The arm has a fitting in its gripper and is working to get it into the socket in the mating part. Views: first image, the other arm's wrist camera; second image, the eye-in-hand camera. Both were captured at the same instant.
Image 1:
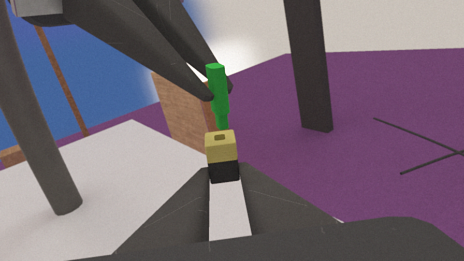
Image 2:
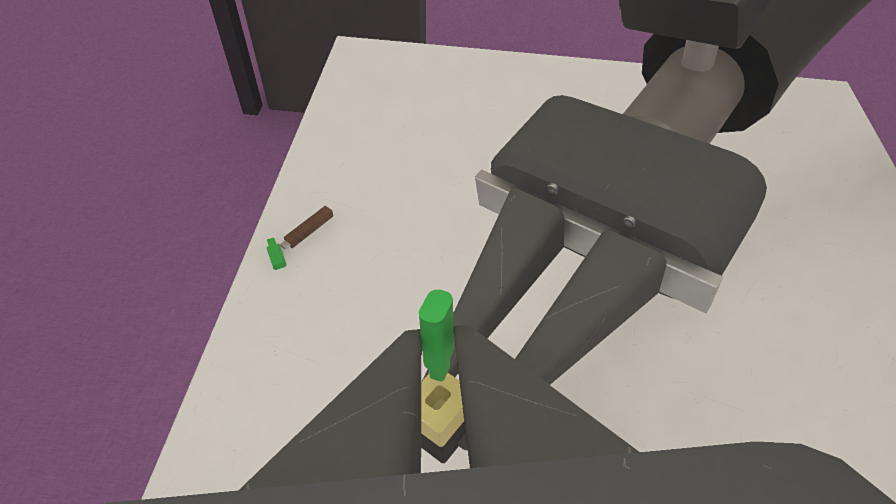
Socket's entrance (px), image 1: (219, 137)
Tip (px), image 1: (222, 127)
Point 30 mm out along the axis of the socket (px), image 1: (212, 84)
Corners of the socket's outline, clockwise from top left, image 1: (214, 135), (224, 133), (225, 139), (214, 140)
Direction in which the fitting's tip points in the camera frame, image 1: [0.10, 0.90, 0.42]
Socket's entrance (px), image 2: (438, 397)
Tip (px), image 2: (439, 371)
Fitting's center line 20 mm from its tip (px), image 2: (437, 333)
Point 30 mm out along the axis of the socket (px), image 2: (431, 344)
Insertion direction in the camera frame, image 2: [0.05, 0.69, 0.72]
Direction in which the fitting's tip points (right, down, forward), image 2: [0.02, 0.71, 0.70]
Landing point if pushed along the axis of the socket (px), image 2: (441, 383)
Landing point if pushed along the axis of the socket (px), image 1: (224, 140)
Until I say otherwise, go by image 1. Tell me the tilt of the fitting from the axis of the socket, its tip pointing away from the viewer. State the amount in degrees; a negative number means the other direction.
2
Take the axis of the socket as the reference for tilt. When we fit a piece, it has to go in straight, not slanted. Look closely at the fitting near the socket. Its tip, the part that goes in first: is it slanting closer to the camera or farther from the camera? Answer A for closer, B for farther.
B
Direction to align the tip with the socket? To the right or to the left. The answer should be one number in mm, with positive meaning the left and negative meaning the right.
2.3
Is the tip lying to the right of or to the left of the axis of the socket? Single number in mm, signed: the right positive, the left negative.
2.3
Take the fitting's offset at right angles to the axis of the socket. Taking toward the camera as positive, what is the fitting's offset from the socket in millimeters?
4.6 mm
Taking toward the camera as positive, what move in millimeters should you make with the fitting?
-4.6 mm
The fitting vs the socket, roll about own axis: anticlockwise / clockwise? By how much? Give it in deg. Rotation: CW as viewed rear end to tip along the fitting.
Anticlockwise, 18°
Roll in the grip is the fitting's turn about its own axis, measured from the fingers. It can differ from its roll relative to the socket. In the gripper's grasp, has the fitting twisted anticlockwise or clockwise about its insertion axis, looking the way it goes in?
Clockwise
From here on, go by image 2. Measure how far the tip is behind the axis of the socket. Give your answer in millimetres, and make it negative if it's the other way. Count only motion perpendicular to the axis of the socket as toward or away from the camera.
4.9
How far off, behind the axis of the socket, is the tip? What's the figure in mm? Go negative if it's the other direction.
4.9
